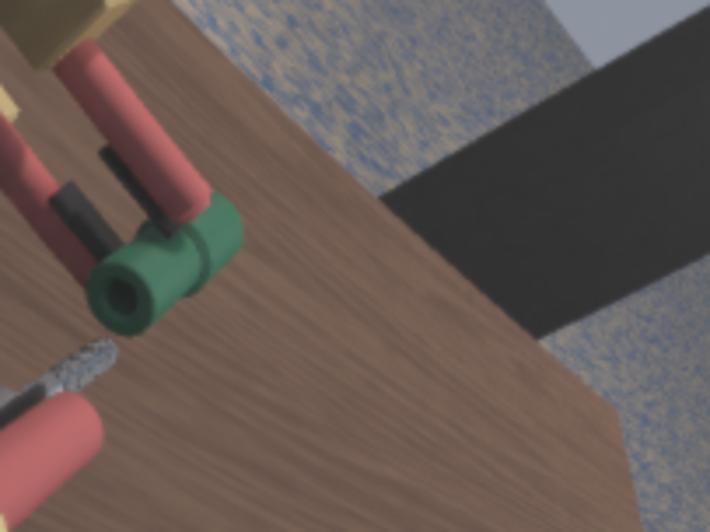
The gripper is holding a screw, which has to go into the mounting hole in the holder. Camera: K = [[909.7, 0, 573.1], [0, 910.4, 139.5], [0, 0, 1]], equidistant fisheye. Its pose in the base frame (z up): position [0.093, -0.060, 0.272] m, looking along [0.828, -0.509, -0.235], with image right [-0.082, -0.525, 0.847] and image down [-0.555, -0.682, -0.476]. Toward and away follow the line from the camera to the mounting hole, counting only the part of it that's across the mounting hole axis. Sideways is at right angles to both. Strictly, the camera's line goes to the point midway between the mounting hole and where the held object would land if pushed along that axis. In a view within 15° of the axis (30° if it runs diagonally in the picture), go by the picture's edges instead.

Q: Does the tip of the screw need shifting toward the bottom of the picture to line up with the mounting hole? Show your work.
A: Tip at (104, 351), mounting hole at (118, 300)
Gap along the axis ≈ 10.9 mm
Pushed straight in, it lands at (134, 324)
Its miss has a component of 27.8 px toward the bottom of the picture
Scale that way ≈ 6.06 px/mm
Offset = 27.8 / 6.06 = 4.6 mm
Answer: No
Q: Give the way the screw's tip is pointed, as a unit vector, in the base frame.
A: [0.89, -0.44, -0.16]
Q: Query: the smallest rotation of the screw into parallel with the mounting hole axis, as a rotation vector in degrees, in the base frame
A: [0, -2, 5]
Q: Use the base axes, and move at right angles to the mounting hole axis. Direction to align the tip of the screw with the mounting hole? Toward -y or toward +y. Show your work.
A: Move toward the bottom of the picture ≈ -4.6 mm, along [-0.34, -0.93, 0.11]
Move further from the camera ≈ -0.7 mm, along [-0.16, -0.05, -0.99]
y: -4.6 × -0.93 + -0.7 × -0.05 = 4.3 mm
Answer: +y
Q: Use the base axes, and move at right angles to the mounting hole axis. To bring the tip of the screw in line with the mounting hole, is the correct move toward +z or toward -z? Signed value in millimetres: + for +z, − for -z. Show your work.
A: Move toward the bottom of the picture ≈ -4.6 mm, along [-0.34, -0.93, 0.11]
Move further from the camera ≈ -0.7 mm, along [-0.16, -0.05, -0.99]
z: -4.6 × 0.11 + -0.7 × -0.99 = 0.2 mm
Answer: 0.2
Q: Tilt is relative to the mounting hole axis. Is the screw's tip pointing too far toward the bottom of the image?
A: Yes
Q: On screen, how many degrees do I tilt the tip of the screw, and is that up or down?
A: 5°, up
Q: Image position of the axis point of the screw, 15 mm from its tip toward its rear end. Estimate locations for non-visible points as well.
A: (55, 385)
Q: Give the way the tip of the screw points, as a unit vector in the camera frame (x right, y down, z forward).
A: [0.02, -0.12, 0.99]
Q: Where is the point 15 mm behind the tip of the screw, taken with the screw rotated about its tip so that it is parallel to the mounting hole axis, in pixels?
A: (59, 394)
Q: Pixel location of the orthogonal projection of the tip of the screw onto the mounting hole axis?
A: (88, 326)
